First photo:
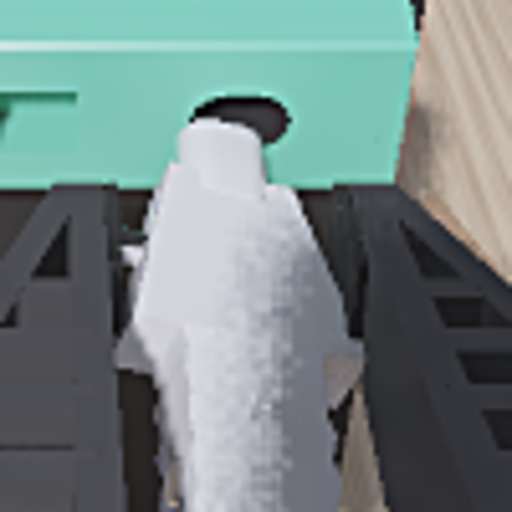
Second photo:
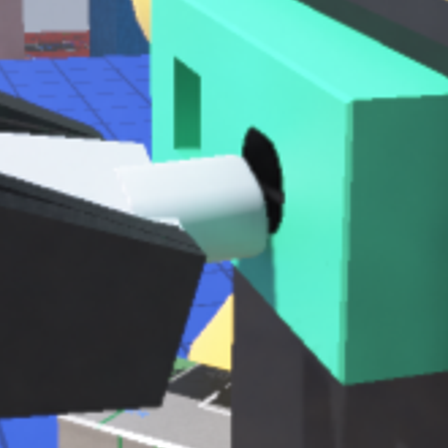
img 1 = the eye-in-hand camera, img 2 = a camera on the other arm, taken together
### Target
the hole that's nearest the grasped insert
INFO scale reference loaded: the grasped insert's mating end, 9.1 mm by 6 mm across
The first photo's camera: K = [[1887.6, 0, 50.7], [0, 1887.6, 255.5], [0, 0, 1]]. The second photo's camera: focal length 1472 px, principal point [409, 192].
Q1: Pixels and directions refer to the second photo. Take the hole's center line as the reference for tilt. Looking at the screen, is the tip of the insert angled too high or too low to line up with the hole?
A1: Too high

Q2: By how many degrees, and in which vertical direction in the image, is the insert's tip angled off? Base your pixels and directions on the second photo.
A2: 2° up

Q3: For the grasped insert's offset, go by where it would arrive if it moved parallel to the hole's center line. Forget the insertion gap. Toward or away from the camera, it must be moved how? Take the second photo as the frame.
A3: Toward the camera

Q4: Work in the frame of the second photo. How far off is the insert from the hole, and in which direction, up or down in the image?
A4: 1.7 mm down

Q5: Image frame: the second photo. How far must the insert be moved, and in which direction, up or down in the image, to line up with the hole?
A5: 1.7 mm up

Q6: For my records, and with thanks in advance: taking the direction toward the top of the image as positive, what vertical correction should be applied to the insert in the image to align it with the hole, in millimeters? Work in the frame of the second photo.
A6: +1.7 mm
